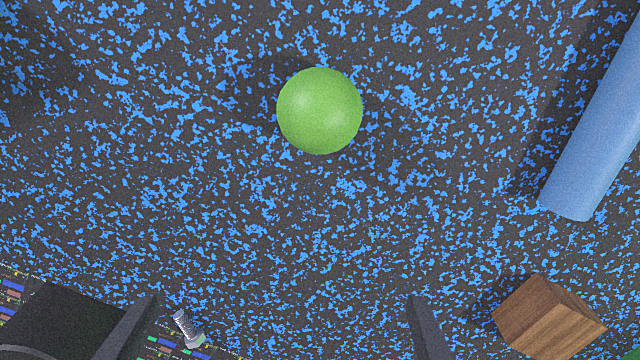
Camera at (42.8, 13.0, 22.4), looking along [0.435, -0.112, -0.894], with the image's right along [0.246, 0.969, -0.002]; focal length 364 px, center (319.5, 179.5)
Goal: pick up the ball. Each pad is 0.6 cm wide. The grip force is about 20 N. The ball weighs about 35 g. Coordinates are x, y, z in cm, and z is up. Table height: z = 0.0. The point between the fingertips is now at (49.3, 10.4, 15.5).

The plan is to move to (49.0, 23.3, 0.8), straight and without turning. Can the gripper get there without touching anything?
Yes.
